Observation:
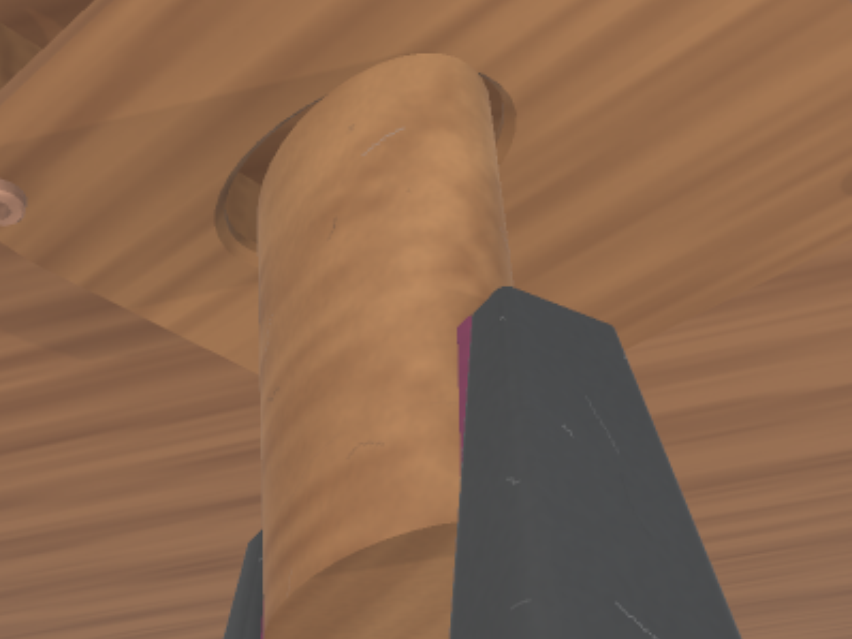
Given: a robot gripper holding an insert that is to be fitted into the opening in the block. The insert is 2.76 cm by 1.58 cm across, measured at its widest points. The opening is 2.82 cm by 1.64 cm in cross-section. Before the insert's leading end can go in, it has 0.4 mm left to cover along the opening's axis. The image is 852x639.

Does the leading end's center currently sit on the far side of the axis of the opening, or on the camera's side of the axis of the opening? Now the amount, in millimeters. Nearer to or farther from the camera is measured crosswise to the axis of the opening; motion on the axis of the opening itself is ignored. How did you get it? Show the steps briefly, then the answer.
Leading end at [369, 173], opening at [359, 179]
Gap along the axis ≈ 0.4 mm
Pushed straight in, it lands at [368, 169]
Its miss has a component of 9.1 px towards the camera
Scale that way ≈ 8.24 px/mm
Offset = 9.1 / 8.24 = 1.1 mm
So: Camera's side, 1.1 mm
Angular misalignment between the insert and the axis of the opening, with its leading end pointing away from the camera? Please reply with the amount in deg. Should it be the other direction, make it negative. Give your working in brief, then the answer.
If it were straight, the insert would be seen about 49° from end-on
It's seen about 48° from end-on
Its back end leans 49 - 48 = 1° towards the camera, so its leading end points away from the camera
So: 1
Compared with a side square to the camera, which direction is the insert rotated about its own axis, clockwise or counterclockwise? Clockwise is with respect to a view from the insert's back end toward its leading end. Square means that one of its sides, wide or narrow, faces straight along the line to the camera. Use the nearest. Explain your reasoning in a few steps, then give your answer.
Across its leading end, its midline runs from [282, 144] to [450, 201]
Square to the camera, that would run from [274, 179] to [464, 167]
So it's rolled about 31° clockwise
So: Clockwise
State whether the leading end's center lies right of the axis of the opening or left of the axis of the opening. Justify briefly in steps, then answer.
Leading end at [369, 173], opening at [359, 179]
Gap along the axis ≈ 0.4 mm
Pushed straight in, it lands at [368, 169]
Its miss has a component of 10.0 px right
Scale that way ≈ 12.12 px/mm
Offset = 10.0 / 12.12 = 0.8 mm
So: Right
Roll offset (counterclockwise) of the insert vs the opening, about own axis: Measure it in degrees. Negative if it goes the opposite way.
18
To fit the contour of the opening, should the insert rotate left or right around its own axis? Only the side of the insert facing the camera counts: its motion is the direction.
Right
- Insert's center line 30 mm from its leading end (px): [391, 495]
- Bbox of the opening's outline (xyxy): [225, 74, 505, 266]
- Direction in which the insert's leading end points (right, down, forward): [-0.07, -0.88, 0.47]
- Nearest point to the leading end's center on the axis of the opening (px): [359, 182]
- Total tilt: 1°
